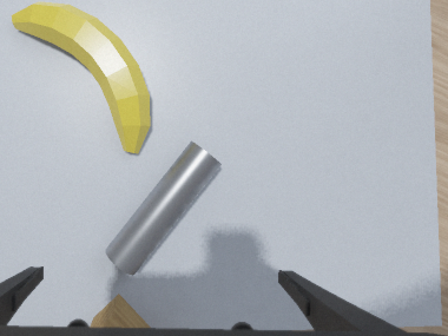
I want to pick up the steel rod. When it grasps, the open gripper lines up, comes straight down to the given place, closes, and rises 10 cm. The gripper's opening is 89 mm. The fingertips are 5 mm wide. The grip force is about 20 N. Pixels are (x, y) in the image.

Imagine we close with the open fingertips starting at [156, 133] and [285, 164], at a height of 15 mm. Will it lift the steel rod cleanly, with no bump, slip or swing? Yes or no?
No
